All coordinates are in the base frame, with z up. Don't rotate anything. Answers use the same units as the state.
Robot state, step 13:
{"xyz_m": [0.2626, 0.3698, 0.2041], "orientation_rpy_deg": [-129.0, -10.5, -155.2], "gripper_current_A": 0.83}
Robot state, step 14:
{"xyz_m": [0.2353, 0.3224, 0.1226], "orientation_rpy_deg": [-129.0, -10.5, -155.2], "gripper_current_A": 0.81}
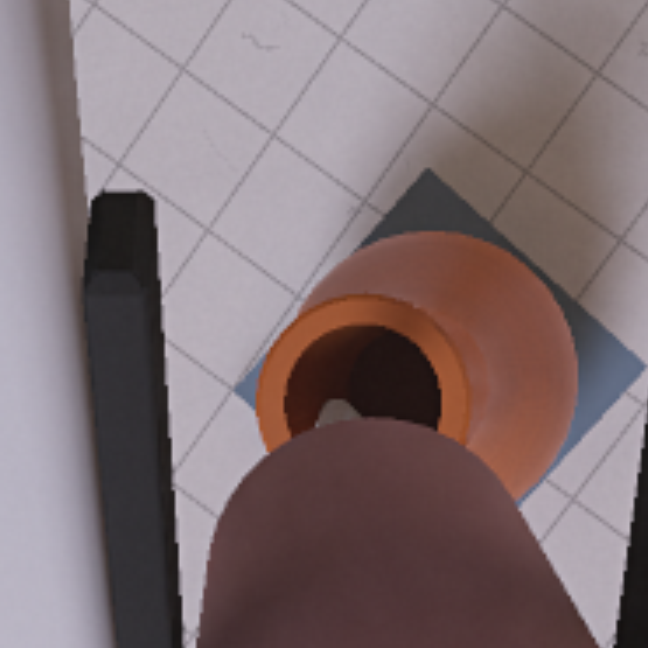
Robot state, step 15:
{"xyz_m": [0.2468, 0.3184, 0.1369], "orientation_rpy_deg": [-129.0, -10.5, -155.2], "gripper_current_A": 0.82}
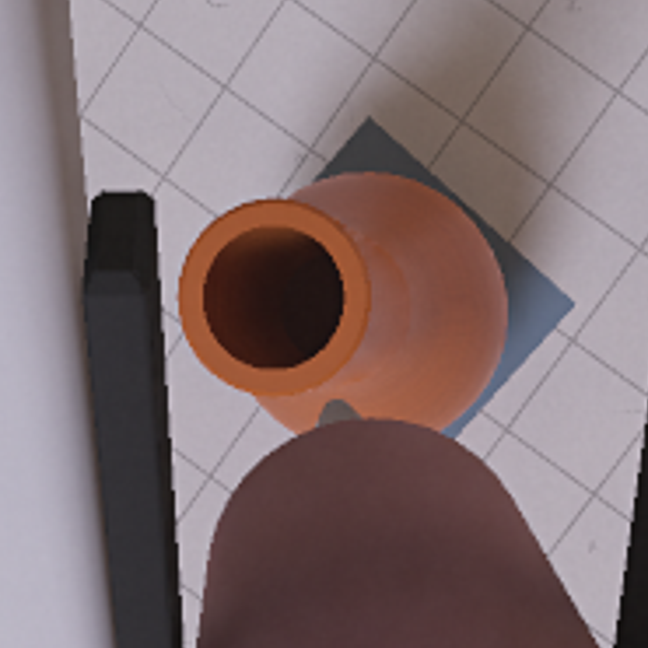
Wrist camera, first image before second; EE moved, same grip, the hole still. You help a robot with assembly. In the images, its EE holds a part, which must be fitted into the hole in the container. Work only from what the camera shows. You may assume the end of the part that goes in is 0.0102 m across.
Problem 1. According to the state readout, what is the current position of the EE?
[0.2468, 0.3184, 0.1369]
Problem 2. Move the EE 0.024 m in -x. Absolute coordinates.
[0.2228, 0.3184, 0.1369]
